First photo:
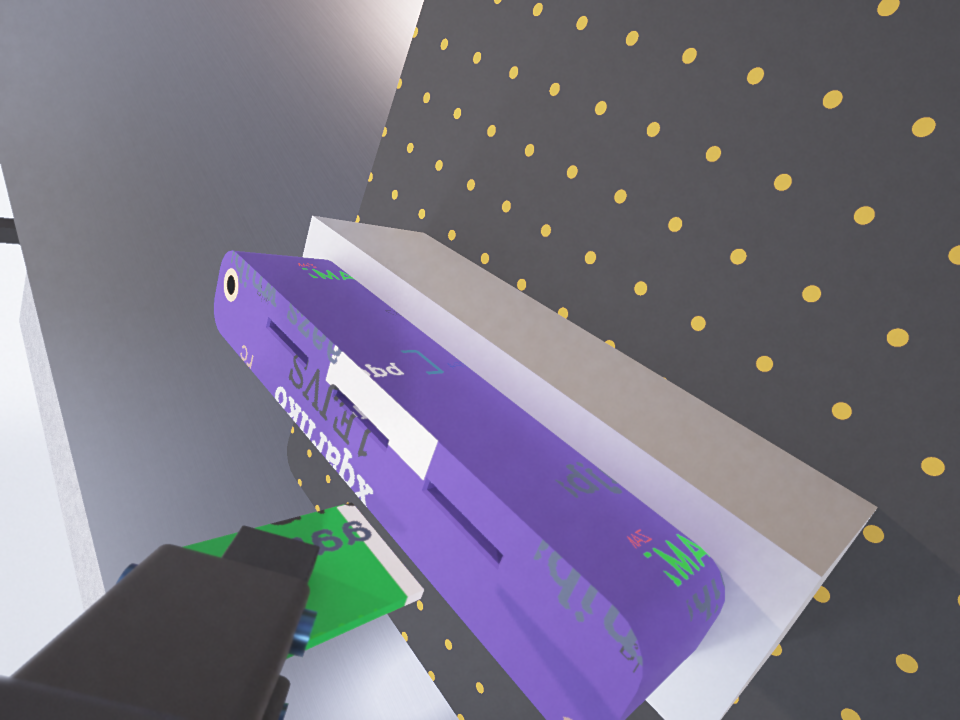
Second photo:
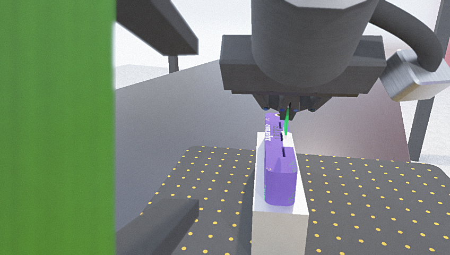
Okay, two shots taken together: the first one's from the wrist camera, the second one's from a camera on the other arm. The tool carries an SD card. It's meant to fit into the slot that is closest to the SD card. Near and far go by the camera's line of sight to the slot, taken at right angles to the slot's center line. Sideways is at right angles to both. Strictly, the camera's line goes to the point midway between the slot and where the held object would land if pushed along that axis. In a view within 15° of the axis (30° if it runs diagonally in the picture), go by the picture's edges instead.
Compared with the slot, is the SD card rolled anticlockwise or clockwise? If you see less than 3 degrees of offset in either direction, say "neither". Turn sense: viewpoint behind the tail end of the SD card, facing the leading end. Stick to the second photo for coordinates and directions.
neither

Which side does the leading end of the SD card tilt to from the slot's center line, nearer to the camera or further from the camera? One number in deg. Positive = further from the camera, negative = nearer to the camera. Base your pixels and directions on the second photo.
0

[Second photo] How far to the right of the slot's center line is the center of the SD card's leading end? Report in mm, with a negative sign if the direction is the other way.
0.0
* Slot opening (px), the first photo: x=460, y=521
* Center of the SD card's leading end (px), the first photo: x=384, y=547
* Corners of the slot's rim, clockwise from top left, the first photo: x=427, y=481, x=500, y=556, x=496, y=565, x=424, y=490
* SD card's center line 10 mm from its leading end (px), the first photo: x=338, y=563
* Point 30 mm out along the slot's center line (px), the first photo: x=336, y=564
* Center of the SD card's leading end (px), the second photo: x=284, y=134
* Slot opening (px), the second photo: x=283, y=151
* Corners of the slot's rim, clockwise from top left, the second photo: x=281, y=146, x=284, y=146, x=285, y=156, x=283, y=156
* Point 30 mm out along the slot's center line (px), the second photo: x=285, y=124
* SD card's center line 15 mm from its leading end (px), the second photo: x=286, y=120
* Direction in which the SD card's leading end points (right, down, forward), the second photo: [0.00, 0.93, 0.36]
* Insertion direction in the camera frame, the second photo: [0.00, 0.93, 0.36]
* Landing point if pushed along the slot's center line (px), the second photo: x=283, y=151
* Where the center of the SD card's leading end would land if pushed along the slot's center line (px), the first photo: x=460, y=521
